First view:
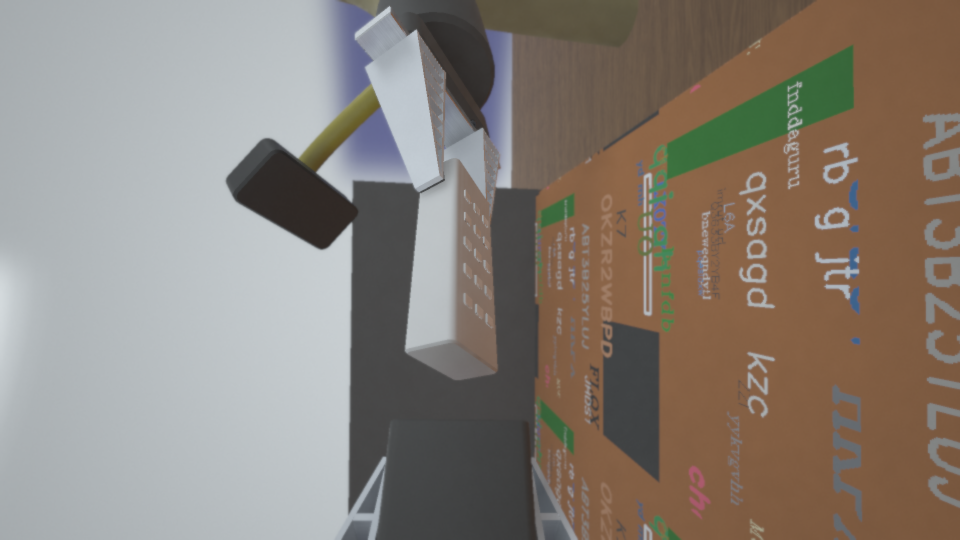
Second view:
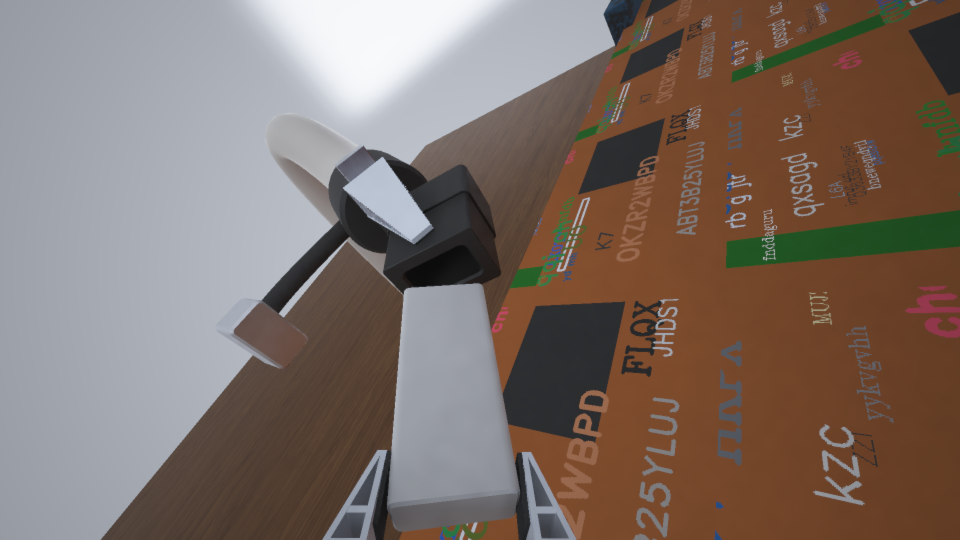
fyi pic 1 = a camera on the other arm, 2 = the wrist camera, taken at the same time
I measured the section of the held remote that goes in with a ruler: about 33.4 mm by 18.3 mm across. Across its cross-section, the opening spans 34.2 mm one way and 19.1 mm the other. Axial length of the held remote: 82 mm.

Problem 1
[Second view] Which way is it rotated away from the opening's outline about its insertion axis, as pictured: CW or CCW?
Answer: CW
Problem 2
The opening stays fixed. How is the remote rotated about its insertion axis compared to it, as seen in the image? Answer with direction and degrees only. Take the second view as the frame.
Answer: clockwise 29 degrees
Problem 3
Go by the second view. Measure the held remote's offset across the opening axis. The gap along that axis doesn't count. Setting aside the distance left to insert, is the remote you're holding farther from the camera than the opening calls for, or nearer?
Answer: Nearer
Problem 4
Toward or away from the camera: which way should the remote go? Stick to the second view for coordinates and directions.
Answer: Away from the camera
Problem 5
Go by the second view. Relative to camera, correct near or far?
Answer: Far
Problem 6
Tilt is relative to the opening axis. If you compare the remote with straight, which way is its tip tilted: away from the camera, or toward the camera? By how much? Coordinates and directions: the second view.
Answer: Away from the camera, 2 degrees
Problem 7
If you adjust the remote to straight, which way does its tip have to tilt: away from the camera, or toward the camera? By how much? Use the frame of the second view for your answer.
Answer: Toward the camera, 2 degrees
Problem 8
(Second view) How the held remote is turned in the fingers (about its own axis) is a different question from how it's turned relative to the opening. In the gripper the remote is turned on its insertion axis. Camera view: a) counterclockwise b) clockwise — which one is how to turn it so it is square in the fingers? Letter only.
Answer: b
